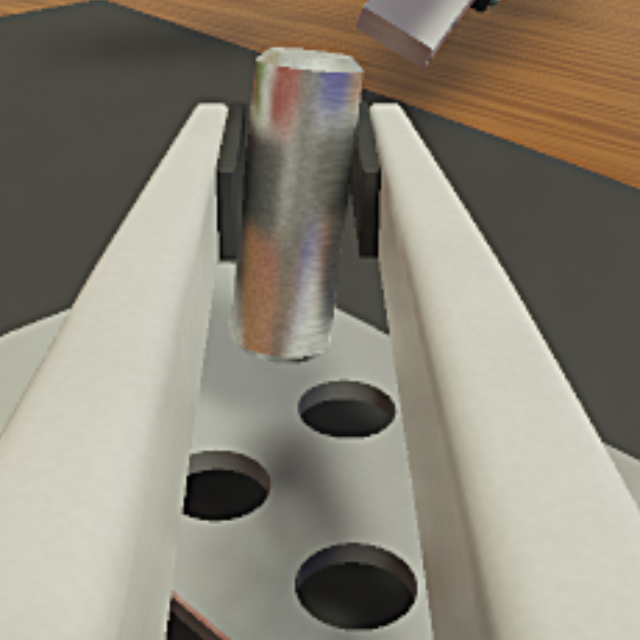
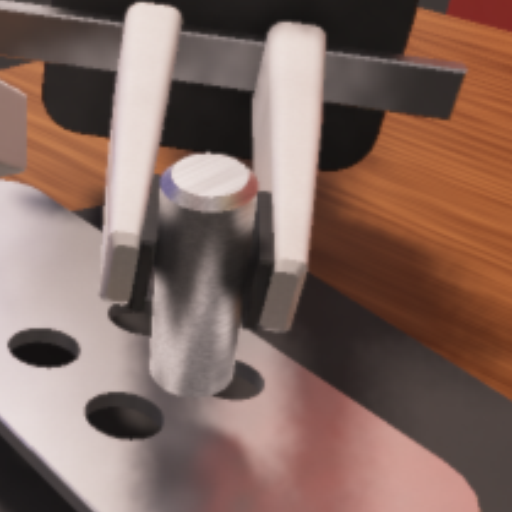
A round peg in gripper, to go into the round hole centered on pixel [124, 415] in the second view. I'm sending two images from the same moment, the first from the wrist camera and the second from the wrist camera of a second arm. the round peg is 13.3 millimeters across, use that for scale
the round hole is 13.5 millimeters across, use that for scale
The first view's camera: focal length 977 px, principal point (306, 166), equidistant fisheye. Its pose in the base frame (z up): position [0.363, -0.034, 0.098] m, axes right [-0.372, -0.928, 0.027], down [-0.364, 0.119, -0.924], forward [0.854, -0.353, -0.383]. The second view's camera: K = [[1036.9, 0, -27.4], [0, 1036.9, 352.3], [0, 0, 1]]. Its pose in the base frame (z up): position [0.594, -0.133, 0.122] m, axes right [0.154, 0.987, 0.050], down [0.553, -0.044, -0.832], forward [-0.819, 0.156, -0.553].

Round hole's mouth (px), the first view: (346, 408)
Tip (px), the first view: (278, 347)
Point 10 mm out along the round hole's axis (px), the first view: (350, 347)
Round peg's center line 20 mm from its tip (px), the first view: (294, 200)
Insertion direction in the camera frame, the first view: [-0.03, 0.92, 0.38]
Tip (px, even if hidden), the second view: (190, 374)
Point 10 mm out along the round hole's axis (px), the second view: (132, 366)
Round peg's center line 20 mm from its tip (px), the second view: (199, 279)
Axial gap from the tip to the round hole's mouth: 10.1 mm
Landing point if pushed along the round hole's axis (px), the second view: (180, 423)
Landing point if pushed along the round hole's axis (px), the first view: (277, 408)
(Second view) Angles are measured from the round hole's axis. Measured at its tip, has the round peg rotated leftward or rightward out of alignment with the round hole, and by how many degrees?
Rightward, 5°
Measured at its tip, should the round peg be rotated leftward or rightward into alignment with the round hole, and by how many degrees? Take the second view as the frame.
Leftward, 5°
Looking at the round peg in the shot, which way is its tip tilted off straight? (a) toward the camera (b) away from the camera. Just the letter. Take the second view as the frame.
b
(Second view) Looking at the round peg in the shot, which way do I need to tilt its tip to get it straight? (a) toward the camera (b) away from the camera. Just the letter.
a
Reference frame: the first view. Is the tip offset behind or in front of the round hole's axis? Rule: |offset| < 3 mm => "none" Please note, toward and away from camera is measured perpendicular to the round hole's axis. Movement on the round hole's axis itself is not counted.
none
